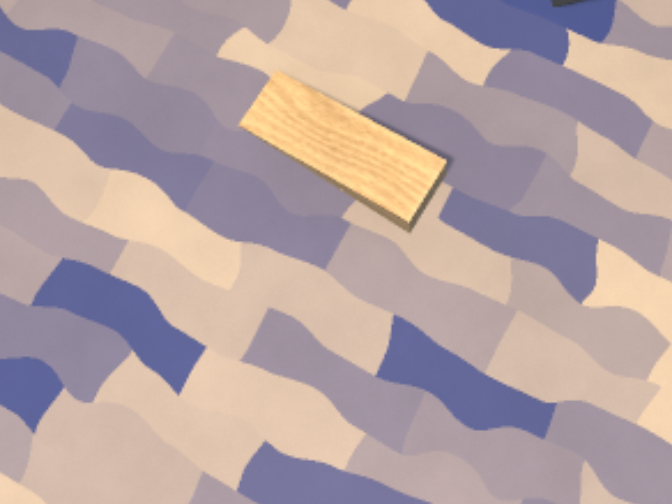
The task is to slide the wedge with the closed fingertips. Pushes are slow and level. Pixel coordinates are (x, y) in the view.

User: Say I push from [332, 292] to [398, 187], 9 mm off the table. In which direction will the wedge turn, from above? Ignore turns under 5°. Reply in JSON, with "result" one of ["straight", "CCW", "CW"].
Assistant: {"result": "CCW"}
